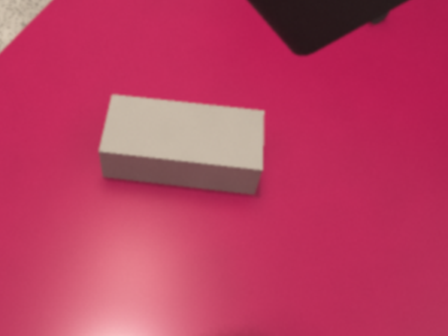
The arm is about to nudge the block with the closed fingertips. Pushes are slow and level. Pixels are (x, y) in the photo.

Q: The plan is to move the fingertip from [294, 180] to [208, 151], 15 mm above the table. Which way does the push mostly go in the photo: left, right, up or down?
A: left

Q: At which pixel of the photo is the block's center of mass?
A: [182, 144]

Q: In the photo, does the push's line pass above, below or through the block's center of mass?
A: Through it

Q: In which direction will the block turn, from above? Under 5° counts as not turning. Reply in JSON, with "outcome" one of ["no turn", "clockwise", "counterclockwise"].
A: {"outcome": "no turn"}
